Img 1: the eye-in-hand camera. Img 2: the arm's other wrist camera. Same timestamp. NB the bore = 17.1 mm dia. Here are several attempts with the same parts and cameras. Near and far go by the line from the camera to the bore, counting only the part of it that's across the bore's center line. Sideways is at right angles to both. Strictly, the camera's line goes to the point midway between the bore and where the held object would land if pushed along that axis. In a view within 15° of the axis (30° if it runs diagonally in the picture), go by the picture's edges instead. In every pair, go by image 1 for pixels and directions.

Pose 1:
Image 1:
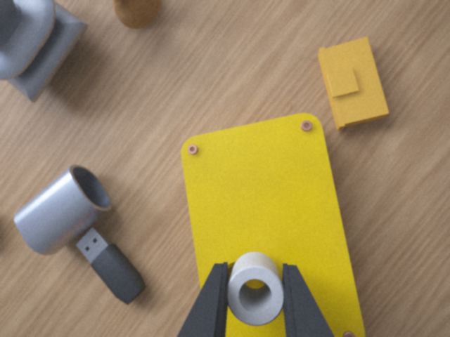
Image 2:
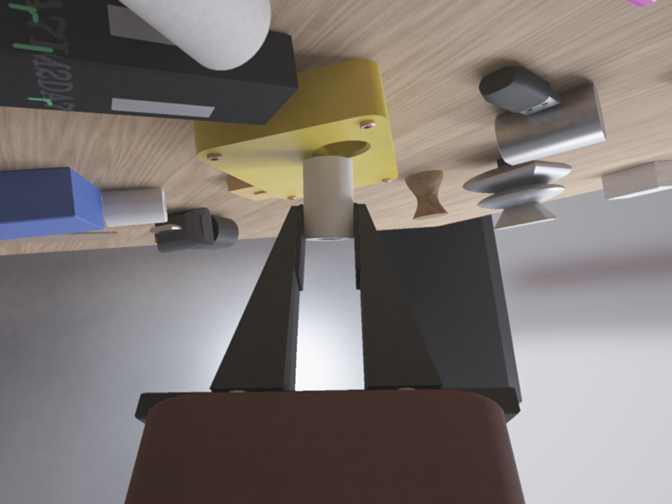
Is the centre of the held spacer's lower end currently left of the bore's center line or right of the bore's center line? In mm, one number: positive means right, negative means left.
2.0
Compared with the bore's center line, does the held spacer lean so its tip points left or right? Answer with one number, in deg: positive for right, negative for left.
-5.6
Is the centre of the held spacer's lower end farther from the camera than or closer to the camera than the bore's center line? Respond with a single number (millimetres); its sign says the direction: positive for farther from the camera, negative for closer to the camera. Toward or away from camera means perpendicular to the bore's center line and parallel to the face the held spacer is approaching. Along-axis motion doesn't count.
-7.0
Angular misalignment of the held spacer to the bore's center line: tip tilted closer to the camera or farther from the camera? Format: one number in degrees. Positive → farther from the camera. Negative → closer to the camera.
4.1
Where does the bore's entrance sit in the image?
[242, 287]
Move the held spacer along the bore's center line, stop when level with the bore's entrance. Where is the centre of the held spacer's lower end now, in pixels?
[255, 274]

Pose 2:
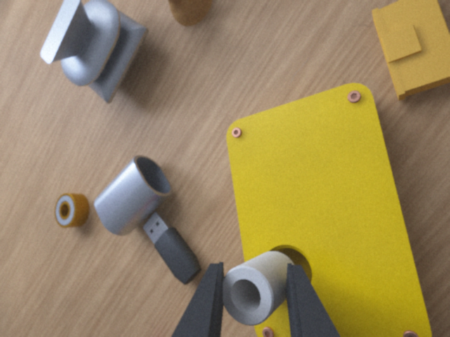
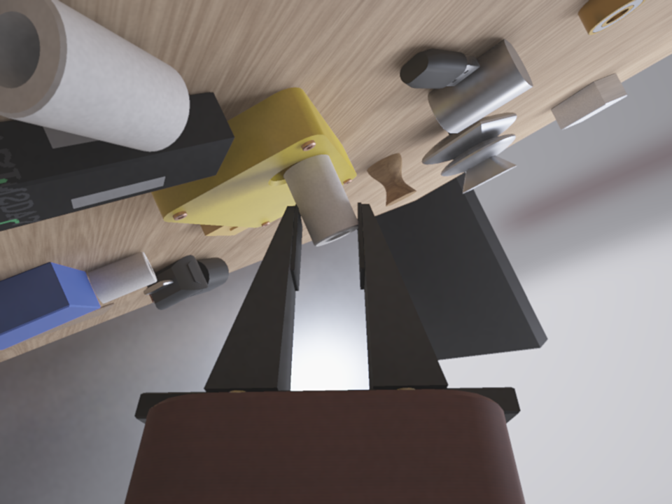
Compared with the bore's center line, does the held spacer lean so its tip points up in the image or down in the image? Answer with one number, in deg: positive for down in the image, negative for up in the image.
-2.4
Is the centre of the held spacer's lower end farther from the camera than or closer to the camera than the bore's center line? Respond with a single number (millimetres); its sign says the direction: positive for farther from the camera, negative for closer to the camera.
4.5
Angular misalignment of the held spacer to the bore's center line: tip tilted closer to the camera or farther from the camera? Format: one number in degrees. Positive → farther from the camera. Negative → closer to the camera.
0.3
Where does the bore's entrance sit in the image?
[287, 272]
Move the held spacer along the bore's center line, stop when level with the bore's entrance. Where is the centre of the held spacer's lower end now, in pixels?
[275, 274]

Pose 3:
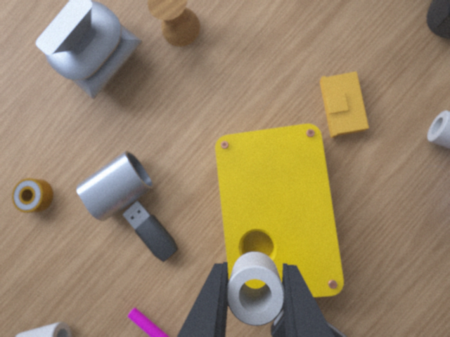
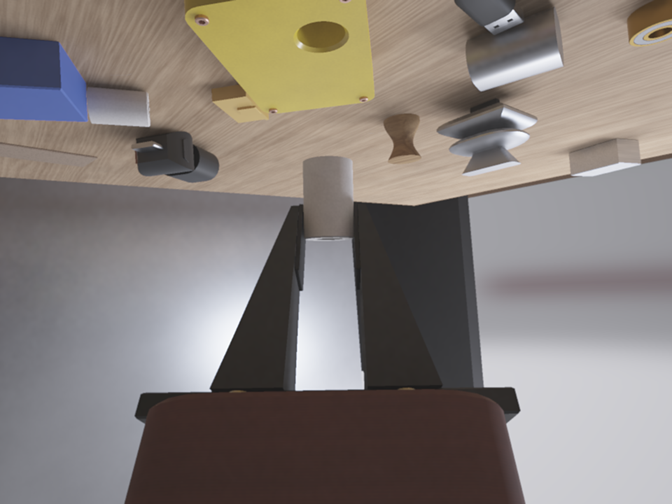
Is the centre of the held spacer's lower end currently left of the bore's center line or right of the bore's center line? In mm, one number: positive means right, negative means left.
0.9
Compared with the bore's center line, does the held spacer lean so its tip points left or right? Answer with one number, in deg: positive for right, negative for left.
-2.8
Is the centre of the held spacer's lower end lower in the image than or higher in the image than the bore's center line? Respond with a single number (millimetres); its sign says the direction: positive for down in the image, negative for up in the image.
3.5
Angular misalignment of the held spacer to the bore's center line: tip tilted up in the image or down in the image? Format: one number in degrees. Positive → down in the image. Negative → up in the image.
0.0
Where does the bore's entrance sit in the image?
[257, 248]
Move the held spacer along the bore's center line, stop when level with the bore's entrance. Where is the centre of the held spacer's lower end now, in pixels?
[259, 255]
